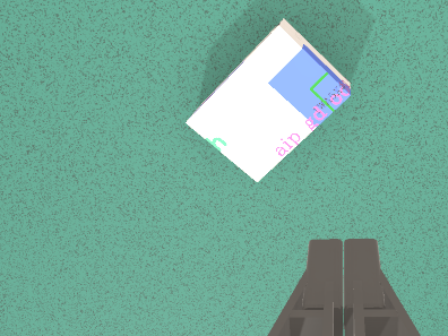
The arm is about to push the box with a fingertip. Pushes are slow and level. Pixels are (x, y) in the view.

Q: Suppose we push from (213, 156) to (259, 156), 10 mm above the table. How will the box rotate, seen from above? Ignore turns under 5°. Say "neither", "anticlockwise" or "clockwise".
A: anticlockwise
